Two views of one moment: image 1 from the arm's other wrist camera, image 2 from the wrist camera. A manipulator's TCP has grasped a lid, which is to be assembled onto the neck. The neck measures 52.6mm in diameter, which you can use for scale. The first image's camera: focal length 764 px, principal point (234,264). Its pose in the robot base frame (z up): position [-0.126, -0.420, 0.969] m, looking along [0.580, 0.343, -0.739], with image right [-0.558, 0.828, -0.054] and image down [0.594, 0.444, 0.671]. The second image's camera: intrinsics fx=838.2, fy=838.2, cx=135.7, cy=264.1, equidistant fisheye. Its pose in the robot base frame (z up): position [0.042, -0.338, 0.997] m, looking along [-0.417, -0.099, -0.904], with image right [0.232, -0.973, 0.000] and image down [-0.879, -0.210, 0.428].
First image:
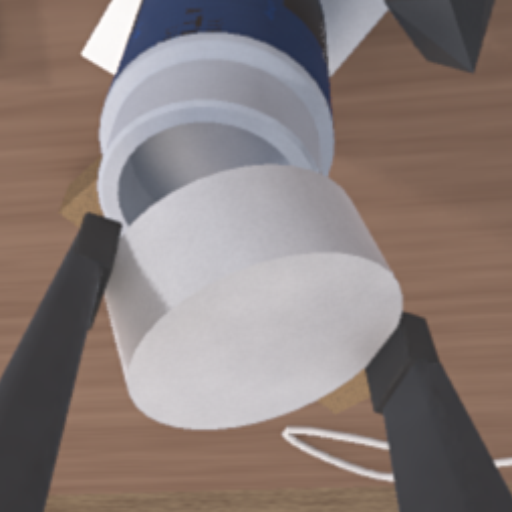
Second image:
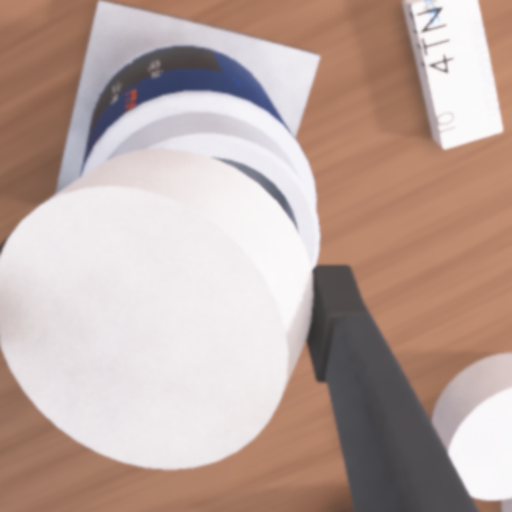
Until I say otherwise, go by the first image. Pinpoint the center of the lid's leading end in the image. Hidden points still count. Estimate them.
(233,264)

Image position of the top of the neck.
(209,202)

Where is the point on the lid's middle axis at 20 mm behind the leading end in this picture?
(263,337)

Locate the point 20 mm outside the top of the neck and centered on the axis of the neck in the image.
(202,259)

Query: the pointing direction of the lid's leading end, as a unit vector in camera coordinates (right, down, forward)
[-0.30, -0.74, 0.61]

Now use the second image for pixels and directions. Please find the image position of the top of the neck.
(203,249)

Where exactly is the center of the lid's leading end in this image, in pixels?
(175,284)

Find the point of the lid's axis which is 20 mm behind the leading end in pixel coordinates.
(138,329)

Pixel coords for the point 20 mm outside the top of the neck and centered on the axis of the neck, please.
(211,290)

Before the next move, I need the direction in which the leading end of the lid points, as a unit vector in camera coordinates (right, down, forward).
[0.37, -0.39, 0.84]

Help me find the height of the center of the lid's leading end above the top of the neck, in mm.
18 mm

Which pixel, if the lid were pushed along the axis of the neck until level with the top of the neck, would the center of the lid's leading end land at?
(171,247)

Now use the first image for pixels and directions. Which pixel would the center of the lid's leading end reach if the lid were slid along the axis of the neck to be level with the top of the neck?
(238,212)

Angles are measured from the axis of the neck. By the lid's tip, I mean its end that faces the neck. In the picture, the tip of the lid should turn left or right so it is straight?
right

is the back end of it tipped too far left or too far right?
right

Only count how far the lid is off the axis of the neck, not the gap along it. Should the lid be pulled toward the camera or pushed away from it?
pulled

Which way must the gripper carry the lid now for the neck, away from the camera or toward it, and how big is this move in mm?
Toward the camera, 2 mm.

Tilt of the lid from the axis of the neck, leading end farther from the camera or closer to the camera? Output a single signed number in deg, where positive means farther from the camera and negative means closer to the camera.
-6

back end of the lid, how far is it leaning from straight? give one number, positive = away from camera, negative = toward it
+6°

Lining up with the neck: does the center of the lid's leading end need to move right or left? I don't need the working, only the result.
Left

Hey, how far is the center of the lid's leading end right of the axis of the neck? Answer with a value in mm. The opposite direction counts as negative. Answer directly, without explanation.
7
